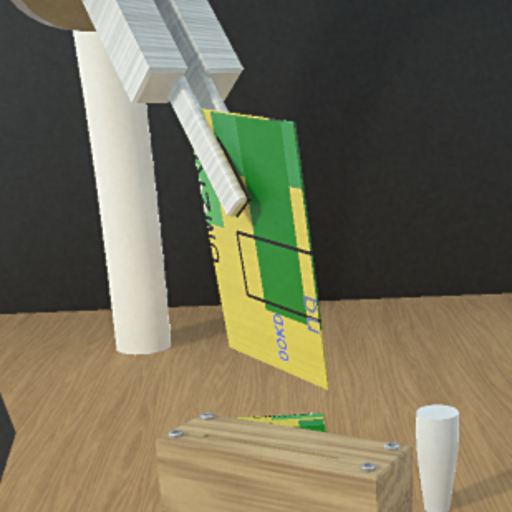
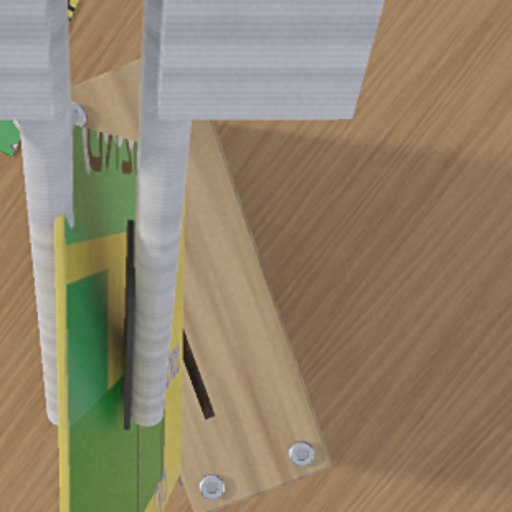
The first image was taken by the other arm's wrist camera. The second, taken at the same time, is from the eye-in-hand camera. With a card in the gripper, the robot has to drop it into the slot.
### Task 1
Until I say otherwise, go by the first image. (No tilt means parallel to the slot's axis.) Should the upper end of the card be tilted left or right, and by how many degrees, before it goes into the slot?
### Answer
Right, 5.4 degrees

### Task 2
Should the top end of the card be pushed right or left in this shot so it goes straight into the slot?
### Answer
Right.

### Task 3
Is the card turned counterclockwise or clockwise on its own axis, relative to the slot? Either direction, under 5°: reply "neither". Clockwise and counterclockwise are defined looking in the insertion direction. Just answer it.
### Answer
Clockwise

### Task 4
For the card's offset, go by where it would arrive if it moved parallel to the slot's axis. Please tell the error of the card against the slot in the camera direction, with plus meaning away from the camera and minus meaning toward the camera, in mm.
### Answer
-2.3 mm

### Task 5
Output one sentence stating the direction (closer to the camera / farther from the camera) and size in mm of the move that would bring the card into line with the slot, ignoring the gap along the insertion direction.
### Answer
Move it 2.3 mm farther from the camera.

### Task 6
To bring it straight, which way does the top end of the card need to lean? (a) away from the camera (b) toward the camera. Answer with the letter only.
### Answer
a

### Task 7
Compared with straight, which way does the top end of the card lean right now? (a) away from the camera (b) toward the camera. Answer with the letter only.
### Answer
b

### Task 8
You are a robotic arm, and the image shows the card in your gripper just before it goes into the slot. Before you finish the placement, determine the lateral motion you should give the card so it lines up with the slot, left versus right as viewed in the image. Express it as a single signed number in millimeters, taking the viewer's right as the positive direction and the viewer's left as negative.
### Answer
-4.3 mm

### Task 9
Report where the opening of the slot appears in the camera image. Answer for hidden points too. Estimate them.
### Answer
[269, 446]

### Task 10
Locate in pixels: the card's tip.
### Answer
[277, 367]

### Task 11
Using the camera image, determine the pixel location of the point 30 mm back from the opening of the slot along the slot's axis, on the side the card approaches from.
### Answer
[264, 365]

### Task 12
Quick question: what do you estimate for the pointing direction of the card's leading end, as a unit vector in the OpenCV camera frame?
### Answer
[0.10, 0.88, 0.47]

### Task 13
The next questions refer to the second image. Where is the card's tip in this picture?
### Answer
[180, 320]

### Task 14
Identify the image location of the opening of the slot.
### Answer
[163, 290]

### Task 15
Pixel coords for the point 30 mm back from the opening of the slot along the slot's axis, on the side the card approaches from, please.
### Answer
[168, 294]

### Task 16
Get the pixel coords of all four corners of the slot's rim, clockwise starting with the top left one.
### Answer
[107, 158], [118, 153], [215, 415], [205, 419]

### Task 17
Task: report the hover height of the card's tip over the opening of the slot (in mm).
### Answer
29.9 mm

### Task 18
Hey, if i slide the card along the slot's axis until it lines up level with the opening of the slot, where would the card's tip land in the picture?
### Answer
[173, 312]

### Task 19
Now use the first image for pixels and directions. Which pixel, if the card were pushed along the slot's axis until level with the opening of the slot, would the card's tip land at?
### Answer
[281, 447]
